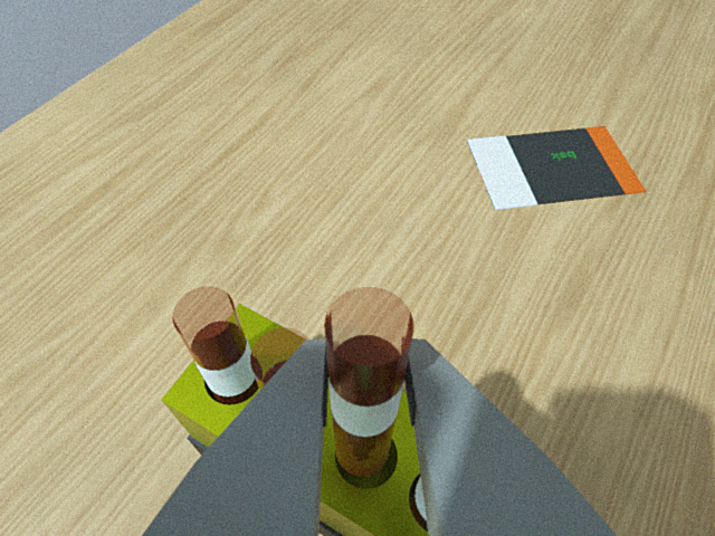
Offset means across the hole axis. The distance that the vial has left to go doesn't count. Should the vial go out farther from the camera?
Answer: No

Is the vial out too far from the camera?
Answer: Yes

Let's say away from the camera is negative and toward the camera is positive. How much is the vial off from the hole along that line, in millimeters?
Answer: -1 mm

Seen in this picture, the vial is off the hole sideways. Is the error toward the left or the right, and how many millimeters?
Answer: Toward the left, 1 mm
